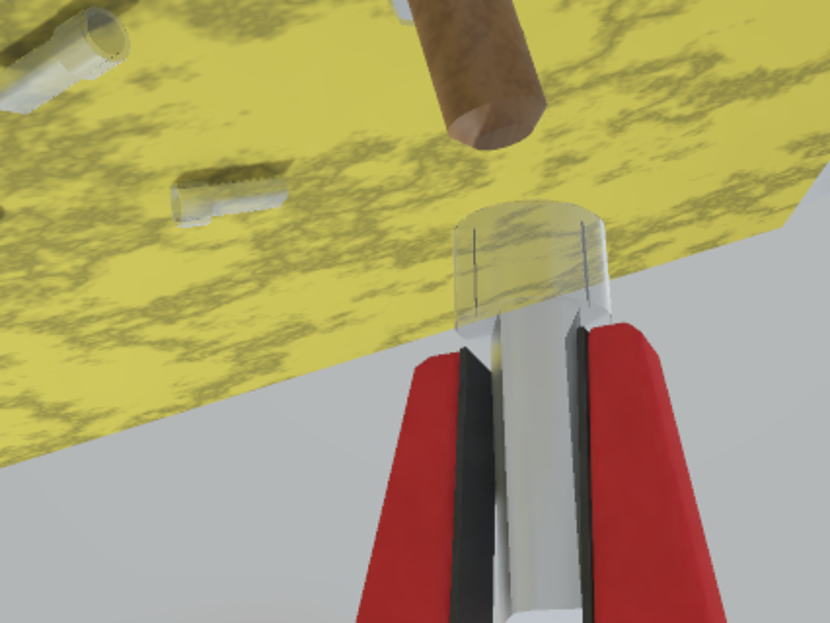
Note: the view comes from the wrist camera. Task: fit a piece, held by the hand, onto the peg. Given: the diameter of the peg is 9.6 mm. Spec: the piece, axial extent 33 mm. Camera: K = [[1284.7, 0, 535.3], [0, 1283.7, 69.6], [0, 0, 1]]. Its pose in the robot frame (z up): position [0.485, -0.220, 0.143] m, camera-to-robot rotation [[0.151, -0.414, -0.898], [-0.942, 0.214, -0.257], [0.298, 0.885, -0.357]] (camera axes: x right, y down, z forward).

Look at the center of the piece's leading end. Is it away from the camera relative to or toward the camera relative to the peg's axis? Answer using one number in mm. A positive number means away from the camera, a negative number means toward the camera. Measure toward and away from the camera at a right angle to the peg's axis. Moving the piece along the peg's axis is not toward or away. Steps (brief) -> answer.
Leading end at (528, 230), peg at (503, 137)
Gap along the axis ≈ 7.9 mm
Pushed straight on, it lands at (503, 152)
Its miss has a component of 13.5 px away from the camera
Scale that way ≈ 3.36 px/mm
Offset = 13.5 / 3.36 = 4.0 mm
So: 4.0

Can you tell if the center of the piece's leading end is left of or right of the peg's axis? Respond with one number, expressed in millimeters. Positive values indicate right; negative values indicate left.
-0.4

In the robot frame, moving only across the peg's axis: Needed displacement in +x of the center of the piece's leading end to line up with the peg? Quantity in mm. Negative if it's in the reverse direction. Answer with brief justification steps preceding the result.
Move right ≈ 0.4 mm, along [0.23, -0.97, 0.00]
Move away from the camera ≈ -4.0 mm, along [-0.97, -0.23, 0.00]
x: 0.4 × 0.23 + -4.0 × -0.97 = 4.0 mm
So: 4.0

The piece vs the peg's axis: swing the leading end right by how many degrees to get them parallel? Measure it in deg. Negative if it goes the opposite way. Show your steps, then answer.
Leading end at (528, 230)
30 mm back along its center line: (546, 574)
If it were straight, that would be at (634, 562)
The difference has a component of 85.8 px left
At about 12.2 px/mm, that's 85.8 / 12.2 = 7.0 mm
Its tail end leans asin(7.0 / 30) = 13° that way, so its leading end points right
So: -13

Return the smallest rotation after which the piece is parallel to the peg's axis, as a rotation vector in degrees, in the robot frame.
[15, -6, 0]

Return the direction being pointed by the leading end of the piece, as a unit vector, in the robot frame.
[-0.10, -0.27, -0.96]

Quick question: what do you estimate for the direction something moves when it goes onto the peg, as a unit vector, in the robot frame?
[0.00, 0.00, -1.00]

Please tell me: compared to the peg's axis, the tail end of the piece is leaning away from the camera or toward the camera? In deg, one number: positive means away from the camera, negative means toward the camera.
-10

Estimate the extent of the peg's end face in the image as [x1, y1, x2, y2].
[473, 124, 533, 150]

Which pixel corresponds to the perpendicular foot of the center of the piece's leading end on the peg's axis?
(529, 218)

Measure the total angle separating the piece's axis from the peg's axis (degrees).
17 deg
